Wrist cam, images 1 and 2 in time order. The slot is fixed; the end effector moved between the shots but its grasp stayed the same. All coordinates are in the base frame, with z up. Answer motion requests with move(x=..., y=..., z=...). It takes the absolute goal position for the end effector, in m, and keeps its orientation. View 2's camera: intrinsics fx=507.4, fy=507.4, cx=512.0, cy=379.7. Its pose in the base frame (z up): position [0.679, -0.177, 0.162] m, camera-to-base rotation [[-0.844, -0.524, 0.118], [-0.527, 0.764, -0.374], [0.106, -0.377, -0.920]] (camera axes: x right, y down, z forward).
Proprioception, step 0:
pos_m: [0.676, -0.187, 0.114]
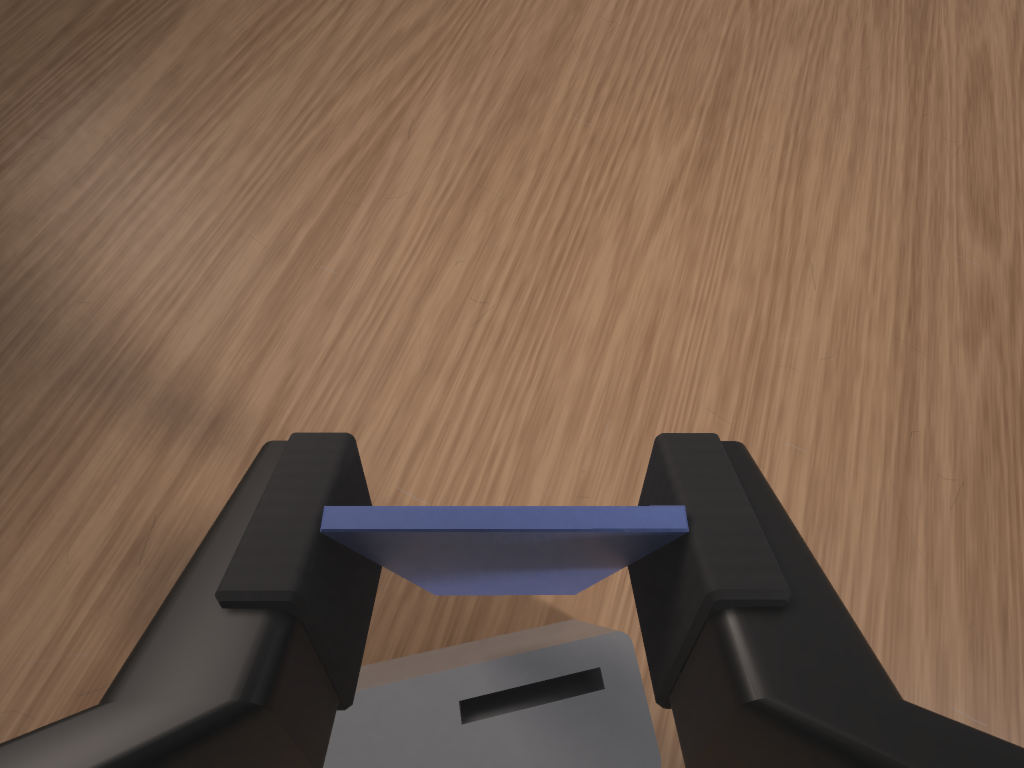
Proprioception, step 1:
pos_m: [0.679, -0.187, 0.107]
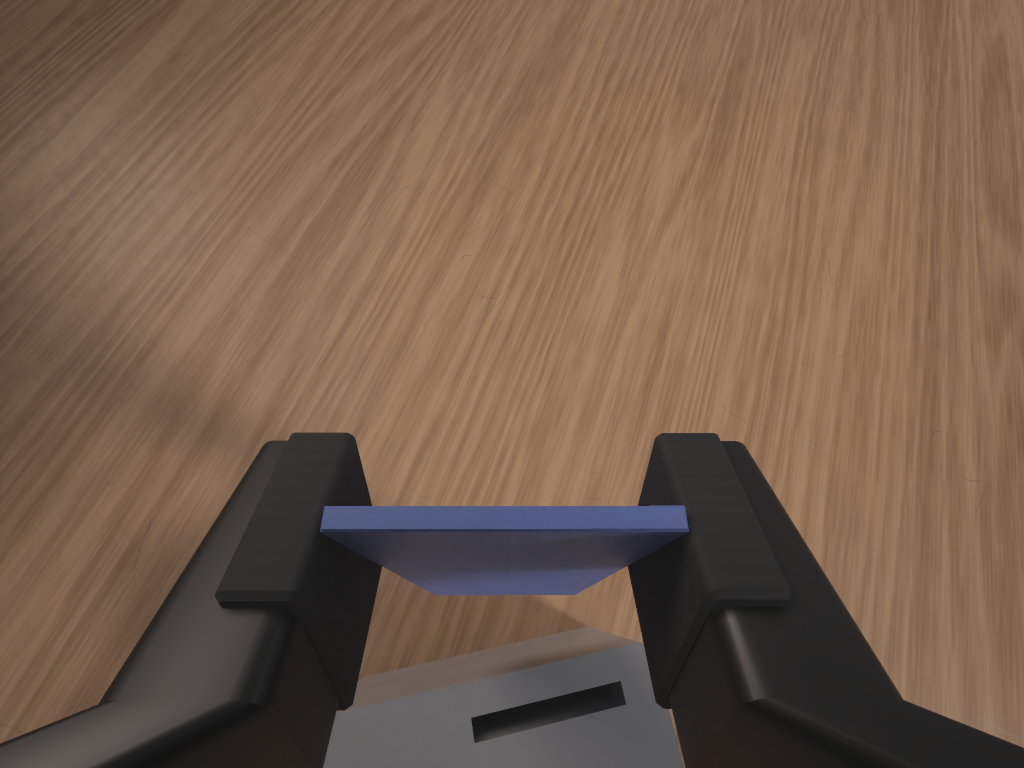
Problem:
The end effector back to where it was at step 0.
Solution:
move(x=0.676, y=-0.187, z=0.114)
